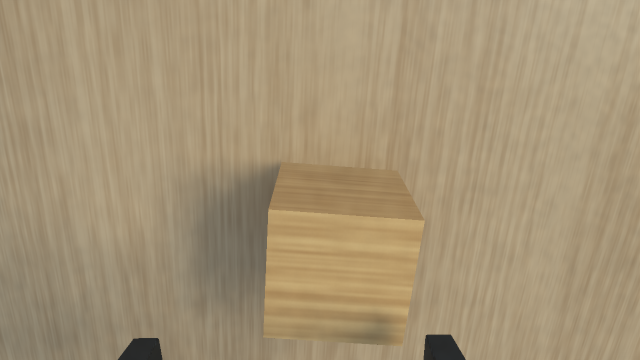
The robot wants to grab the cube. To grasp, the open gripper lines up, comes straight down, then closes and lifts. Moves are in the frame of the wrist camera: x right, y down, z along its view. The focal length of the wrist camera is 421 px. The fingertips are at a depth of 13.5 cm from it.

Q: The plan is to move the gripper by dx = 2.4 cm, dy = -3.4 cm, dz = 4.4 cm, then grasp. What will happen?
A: It's held firmly, and lifts cleanly.

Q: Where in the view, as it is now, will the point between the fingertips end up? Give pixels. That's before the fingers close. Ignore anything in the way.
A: (355, 232)

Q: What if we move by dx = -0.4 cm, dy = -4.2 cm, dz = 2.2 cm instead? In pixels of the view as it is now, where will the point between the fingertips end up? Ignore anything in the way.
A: (285, 219)
